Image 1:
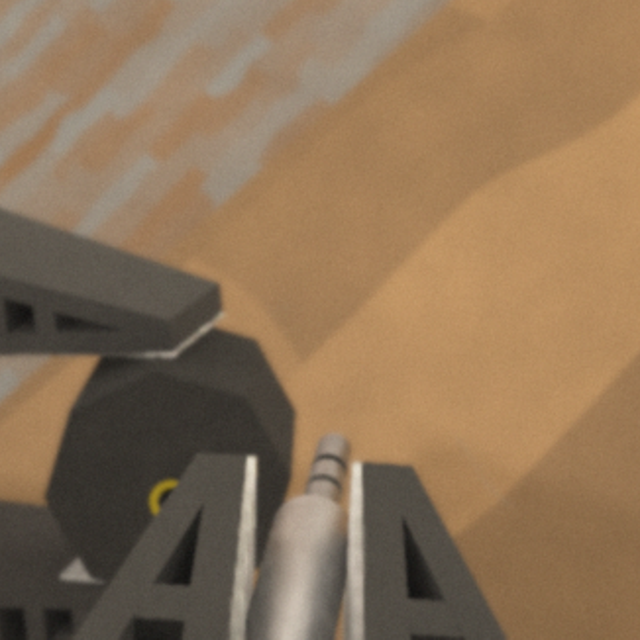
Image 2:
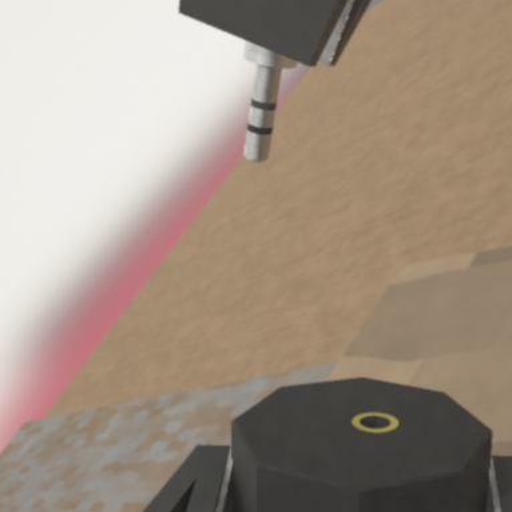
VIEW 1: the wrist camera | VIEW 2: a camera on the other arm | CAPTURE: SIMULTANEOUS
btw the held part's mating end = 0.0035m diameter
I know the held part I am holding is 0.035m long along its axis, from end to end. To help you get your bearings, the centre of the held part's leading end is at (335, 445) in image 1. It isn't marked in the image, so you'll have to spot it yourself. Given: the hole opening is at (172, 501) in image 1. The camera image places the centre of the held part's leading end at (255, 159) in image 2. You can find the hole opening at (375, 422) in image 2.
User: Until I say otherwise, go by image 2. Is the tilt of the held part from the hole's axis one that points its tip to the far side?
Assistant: Yes
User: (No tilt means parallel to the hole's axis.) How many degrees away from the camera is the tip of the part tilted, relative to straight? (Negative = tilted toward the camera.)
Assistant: 10°
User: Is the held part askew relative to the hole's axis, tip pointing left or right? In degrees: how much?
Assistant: Left, 9°
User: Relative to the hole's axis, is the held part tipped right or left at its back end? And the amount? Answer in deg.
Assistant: Right, 9°
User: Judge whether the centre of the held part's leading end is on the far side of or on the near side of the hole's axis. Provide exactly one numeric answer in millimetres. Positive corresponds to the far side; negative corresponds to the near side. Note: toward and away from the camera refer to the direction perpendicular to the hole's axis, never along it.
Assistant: 23
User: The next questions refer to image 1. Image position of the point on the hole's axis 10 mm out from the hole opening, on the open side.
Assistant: (162, 538)
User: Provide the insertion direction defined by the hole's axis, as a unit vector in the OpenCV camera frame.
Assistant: [0.05, -0.12, 0.99]
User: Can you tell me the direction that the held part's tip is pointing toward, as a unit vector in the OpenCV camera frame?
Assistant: [0.19, -0.30, 0.94]
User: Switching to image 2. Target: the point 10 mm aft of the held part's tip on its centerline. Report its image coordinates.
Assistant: (265, 90)
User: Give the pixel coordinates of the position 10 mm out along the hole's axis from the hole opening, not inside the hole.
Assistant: (377, 345)
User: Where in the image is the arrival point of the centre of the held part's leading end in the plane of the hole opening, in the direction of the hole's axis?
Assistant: (256, 355)
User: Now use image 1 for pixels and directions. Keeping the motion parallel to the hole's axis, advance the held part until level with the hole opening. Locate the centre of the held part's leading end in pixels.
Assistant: (333, 354)
